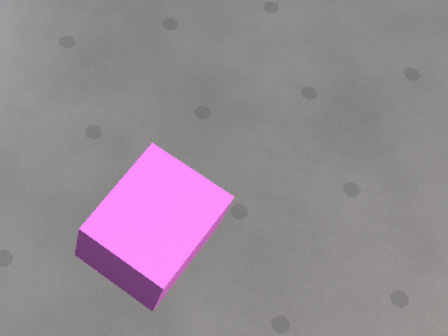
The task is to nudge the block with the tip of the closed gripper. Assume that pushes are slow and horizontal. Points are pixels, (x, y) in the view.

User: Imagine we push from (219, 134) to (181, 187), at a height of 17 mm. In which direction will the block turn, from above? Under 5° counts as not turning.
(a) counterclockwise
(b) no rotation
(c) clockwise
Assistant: b
